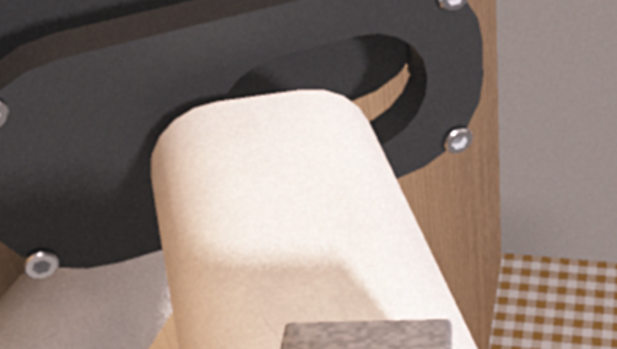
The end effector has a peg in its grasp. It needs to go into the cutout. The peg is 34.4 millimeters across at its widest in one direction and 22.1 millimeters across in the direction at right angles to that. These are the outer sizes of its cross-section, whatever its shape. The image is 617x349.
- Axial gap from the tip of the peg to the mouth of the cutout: 8 mm
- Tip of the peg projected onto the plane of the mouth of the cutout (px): [250, 128]

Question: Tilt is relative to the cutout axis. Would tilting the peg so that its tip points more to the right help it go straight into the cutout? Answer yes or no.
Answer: no
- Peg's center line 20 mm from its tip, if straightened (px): [304, 239]

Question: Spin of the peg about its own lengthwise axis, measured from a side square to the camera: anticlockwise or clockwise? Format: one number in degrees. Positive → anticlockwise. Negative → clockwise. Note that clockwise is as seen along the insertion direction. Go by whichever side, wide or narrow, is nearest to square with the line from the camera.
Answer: -10.3
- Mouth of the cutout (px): [325, 105]

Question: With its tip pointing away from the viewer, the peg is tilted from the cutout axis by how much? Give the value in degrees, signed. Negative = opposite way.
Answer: 7.7

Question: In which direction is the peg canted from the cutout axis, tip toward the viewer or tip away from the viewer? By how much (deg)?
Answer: Away, 7.7 degrees
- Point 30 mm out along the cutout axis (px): [391, 220]
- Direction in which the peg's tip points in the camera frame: [-0.30, -0.49, 0.82]
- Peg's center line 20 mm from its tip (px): [288, 231]
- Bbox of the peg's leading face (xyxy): [151, 90, 371, 223]

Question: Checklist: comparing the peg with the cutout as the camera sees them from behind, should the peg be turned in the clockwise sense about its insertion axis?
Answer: No

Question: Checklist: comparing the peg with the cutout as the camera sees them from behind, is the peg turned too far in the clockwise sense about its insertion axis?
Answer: Yes
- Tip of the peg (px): [264, 157]
